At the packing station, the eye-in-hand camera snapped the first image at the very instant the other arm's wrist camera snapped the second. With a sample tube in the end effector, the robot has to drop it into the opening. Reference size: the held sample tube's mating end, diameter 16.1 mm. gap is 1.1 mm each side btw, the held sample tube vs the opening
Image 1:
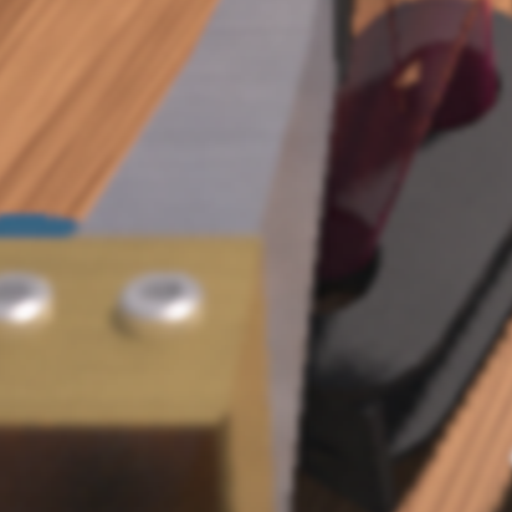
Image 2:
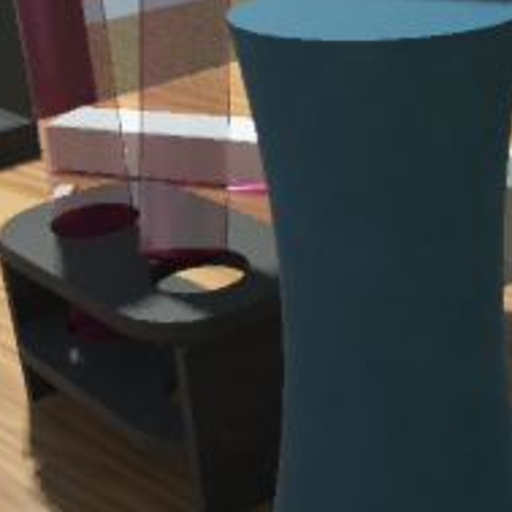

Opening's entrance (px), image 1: [321, 259]
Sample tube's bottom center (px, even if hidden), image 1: [324, 232]
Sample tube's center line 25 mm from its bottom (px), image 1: [357, 144]
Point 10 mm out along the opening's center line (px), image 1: [314, 224]
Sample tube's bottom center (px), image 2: [183, 254]
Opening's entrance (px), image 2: [199, 269]
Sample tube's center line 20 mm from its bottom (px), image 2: [184, 146]
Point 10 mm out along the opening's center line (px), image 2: [192, 220]
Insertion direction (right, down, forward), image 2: [0.04, 0.93, 0.35]
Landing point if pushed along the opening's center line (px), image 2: [185, 267]
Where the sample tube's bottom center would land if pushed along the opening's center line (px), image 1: [326, 241]
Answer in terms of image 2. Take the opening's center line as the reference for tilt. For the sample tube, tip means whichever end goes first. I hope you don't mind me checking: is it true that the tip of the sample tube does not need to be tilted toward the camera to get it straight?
Yes
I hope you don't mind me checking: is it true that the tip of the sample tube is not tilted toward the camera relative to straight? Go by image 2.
No
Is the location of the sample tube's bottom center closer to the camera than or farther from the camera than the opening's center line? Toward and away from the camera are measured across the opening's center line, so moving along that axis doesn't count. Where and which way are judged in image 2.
Farther
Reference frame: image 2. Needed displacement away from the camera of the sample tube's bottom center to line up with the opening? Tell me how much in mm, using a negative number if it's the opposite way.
-1.8
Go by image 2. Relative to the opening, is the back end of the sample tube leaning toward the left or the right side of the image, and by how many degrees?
Toward the right side, 8 degrees
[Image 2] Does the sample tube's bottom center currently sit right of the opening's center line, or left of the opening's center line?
Left
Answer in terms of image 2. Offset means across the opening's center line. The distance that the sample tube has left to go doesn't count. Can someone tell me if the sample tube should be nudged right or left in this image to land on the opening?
It should be nudged right.
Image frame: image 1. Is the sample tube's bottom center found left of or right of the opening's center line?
Right
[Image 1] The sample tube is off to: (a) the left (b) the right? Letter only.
b
